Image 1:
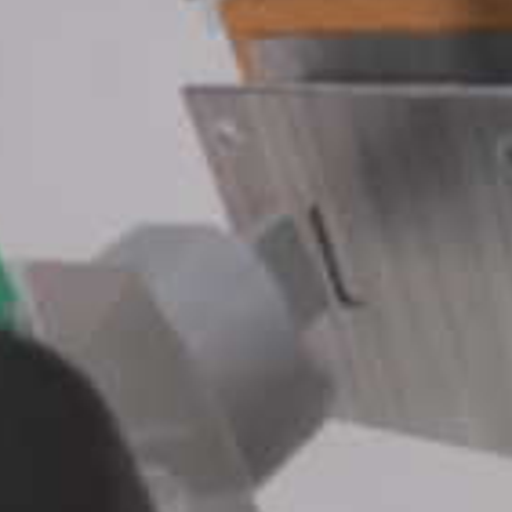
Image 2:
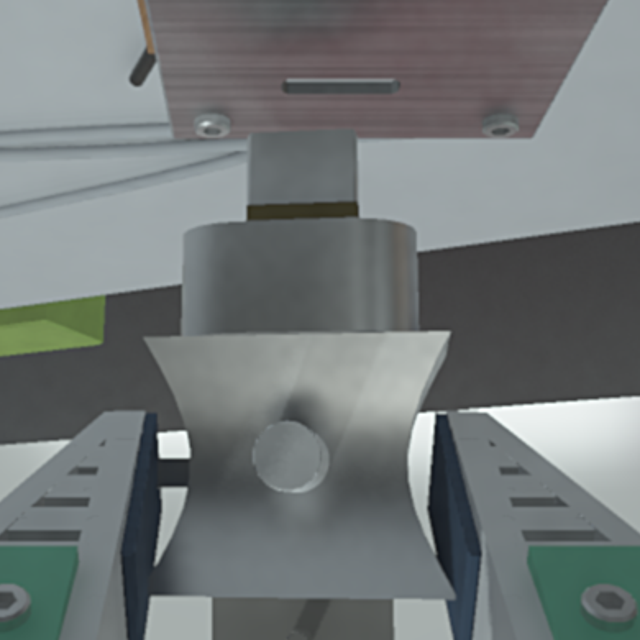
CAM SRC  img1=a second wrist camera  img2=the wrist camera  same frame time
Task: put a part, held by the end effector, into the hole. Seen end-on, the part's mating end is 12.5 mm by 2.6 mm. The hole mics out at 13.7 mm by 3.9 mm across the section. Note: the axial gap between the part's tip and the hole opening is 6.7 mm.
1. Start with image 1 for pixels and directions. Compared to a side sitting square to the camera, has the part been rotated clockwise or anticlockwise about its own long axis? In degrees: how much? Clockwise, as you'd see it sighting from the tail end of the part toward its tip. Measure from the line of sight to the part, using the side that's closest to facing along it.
clockwise, 29°

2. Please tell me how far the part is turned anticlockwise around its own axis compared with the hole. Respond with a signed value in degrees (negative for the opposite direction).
7

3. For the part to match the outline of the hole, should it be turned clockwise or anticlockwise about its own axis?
clockwise

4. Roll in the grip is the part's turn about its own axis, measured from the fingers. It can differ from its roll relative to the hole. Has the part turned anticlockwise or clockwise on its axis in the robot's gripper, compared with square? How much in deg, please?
anticlockwise, 7°

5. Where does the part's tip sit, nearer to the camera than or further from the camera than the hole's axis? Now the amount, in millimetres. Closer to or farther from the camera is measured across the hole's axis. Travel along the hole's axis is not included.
nearer, 4 mm

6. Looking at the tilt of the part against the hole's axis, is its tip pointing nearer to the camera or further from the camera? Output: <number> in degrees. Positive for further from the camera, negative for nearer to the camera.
-4

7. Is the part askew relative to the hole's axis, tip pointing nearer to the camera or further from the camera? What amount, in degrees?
nearer, 4°
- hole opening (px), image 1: [336, 257]
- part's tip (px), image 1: [303, 258]
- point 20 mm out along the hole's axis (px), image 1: [232, 367]
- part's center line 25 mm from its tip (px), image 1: [142, 400]
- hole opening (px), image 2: [340, 86]
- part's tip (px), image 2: [302, 134]
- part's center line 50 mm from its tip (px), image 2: [304, 589]
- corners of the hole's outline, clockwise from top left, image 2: [281, 79], [401, 79], [397, 94], [281, 94]
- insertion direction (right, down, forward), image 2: [0.00, -0.96, 0.28]
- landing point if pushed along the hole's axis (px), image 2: [301, 80]
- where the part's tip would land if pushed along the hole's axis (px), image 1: [337, 224]
